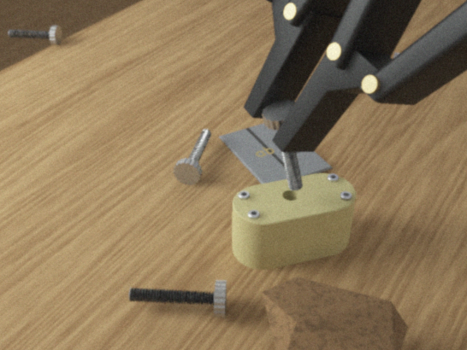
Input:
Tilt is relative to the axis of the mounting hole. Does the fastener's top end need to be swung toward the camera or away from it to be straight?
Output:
The top end needs to be swung away from the camera.
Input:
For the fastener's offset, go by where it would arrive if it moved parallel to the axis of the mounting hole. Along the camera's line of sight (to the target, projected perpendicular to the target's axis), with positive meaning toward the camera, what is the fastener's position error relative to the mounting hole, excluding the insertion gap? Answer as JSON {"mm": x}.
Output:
{"mm": 3.3}
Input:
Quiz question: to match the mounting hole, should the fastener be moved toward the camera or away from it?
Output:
Away from it
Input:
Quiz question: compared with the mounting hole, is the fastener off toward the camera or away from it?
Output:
Toward it
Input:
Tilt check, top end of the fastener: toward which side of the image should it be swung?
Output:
Right
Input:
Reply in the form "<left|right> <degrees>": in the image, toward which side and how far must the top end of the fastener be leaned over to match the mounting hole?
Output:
right 12
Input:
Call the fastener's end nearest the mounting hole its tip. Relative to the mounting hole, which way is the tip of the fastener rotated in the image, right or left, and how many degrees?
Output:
Right, 12 degrees
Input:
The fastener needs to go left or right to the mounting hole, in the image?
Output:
Left
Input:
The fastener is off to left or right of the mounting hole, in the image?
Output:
Right
